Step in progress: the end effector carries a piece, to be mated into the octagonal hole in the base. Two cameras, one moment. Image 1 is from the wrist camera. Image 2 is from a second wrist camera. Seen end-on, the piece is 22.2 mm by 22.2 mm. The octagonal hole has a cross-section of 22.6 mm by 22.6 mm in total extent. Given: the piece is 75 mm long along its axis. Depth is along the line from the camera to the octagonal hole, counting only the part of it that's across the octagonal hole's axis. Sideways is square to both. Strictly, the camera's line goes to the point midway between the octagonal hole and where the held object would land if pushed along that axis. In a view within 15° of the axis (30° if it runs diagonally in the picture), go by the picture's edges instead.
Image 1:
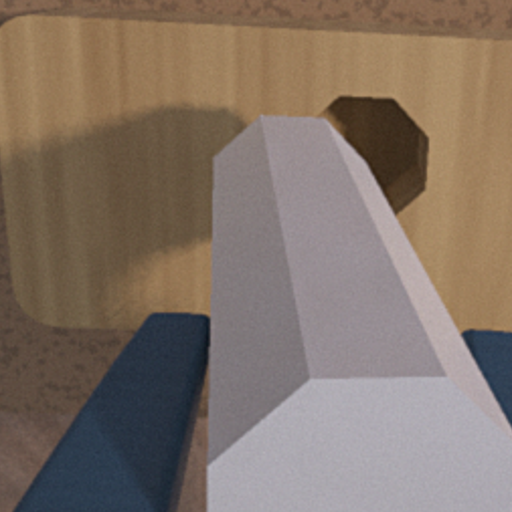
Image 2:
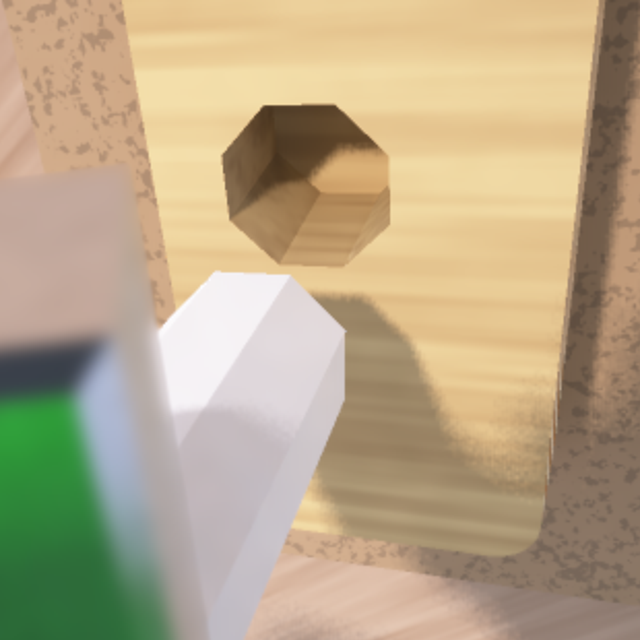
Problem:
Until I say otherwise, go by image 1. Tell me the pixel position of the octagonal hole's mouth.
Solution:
(363, 161)
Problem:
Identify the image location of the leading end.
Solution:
(289, 190)
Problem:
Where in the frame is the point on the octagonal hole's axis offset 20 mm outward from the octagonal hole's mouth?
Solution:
(364, 190)
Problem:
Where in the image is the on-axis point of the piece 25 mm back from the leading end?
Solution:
(304, 252)
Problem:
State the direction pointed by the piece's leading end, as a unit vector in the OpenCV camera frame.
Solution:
[-0.18, -0.39, 0.90]
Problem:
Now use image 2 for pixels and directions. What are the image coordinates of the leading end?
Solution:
(255, 359)
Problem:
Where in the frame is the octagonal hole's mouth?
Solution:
(305, 189)
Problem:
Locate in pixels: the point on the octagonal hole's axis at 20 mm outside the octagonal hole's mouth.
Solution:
(260, 263)
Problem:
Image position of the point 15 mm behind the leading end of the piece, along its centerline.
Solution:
(221, 415)
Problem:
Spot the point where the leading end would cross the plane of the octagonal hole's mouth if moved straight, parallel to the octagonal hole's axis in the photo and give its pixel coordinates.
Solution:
(306, 265)
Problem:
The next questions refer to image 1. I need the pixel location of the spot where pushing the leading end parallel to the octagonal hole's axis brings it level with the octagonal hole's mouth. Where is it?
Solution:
(300, 155)
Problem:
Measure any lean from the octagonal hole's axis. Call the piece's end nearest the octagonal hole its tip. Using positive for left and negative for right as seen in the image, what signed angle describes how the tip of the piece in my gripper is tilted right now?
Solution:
8°
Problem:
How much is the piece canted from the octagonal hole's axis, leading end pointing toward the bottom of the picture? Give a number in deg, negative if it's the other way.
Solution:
-4
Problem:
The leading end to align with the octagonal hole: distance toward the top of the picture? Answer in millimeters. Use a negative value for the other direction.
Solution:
-1.2
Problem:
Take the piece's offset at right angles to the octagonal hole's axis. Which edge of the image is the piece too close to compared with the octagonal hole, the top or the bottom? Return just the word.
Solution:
top
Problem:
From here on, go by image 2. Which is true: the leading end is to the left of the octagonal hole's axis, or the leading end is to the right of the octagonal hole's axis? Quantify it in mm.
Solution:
Right, 5.3 mm
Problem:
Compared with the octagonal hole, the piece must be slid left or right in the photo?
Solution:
Left
